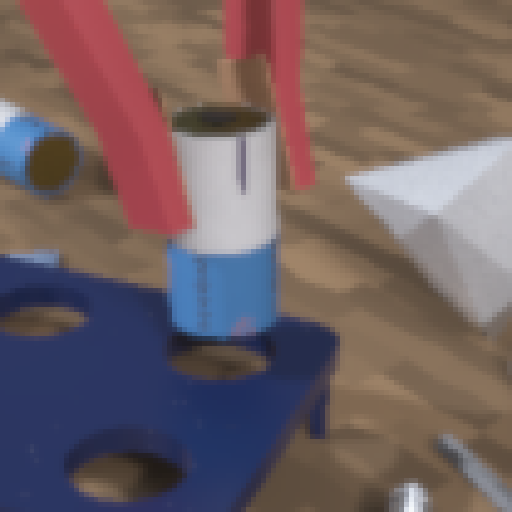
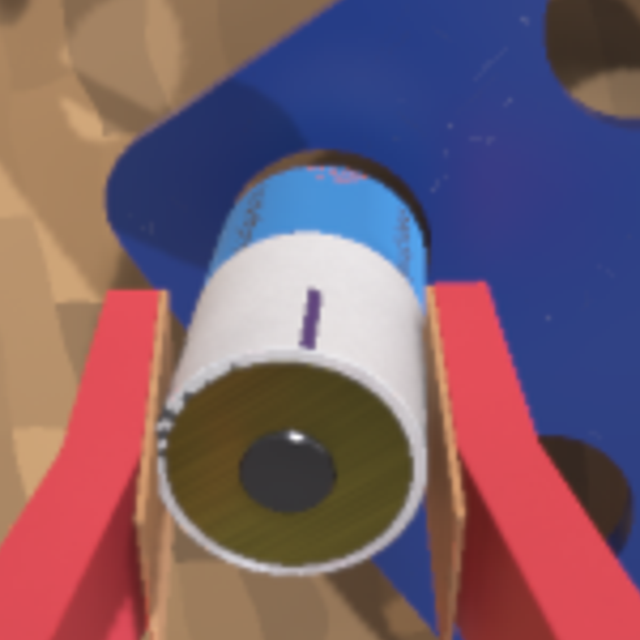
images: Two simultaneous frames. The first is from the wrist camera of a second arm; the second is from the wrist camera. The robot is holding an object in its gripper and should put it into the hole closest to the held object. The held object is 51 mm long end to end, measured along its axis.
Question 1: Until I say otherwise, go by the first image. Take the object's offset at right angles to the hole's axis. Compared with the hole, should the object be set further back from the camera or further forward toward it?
Further back

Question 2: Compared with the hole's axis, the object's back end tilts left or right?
left

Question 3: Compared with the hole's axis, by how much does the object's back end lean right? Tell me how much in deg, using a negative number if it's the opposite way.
-2

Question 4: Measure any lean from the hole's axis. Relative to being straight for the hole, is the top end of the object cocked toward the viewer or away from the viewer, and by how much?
Away from the viewer, 4°

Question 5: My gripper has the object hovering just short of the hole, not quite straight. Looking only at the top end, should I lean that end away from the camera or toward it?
Toward the camera.

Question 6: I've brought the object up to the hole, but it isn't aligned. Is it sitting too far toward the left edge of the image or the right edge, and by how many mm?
The right edge, 1.3 mm
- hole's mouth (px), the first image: (219, 350)
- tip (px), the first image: (225, 314)
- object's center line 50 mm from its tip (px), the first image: (217, 119)
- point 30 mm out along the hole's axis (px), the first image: (220, 243)
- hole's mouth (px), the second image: (327, 248)
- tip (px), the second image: (321, 261)
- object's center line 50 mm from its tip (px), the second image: (288, 468)
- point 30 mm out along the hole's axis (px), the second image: (312, 332)
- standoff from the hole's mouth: 11.4 mm
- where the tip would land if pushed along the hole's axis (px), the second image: (326, 233)
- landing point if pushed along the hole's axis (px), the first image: (224, 353)
